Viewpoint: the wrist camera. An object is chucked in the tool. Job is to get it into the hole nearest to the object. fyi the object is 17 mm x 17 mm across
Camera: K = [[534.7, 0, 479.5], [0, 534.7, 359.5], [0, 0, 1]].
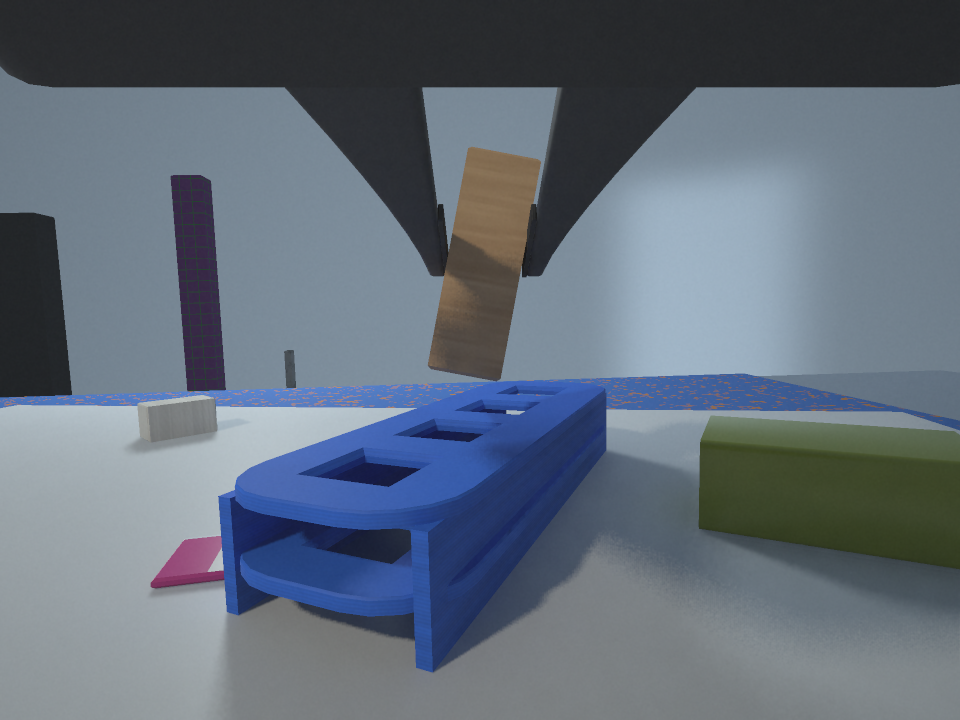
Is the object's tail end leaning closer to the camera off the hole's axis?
no
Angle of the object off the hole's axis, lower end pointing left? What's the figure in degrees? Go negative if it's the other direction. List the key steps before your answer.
Lower end at [464, 374]
50 mm back along its center line: [501, 173]
If it were straight, that would be at [458, 164]
The difference has a component of 43.8 px right
At about 4.15 px/mm, that's 43.8 / 4.15 = 10.6 mm
Its tail end leans asin(10.6 / 50) = 12° that way, so its lower end points left
So: 12
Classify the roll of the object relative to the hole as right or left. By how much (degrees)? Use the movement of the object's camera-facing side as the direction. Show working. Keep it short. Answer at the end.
Across its lower end, its midline runs from [433, 368] to [495, 379]
Matched to the hole, that would run from [437, 368] to [493, 380]
So it's rolled about 24° right
So: 24° right
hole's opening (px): [450, 429]
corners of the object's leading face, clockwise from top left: [430, 369], [435, 367], [494, 378], [496, 381]
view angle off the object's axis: 88°
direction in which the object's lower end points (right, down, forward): [-0.18, 0.98, 0.01]
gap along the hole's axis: 14.2 mm
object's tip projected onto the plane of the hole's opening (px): [465, 430]
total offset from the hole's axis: 4.6 mm
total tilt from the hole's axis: 13°
